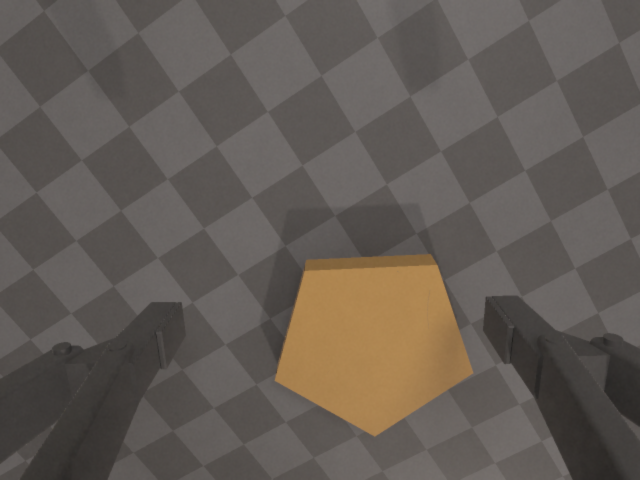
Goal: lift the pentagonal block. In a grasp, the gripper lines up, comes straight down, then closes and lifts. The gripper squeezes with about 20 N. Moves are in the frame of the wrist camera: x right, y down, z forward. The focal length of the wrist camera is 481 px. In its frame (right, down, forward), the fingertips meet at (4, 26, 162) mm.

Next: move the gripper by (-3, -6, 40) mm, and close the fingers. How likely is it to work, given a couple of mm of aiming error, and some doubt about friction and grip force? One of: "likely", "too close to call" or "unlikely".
too close to call

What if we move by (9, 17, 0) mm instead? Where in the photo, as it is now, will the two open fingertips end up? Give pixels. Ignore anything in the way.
(210, 368) and (510, 364)

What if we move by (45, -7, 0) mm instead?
(315, 299) and (616, 293)

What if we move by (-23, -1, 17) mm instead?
(135, 309) and (405, 304)

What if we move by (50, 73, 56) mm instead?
(328, 458) and (552, 456)
